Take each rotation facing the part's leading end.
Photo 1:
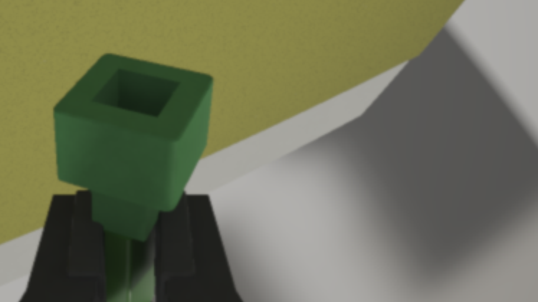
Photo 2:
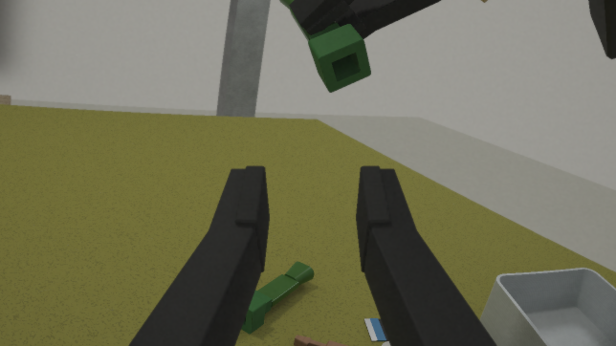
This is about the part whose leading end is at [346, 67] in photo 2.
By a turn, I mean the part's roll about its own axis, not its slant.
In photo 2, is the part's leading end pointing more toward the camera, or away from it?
Toward
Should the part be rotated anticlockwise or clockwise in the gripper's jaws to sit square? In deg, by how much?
22 degrees anticlockwise
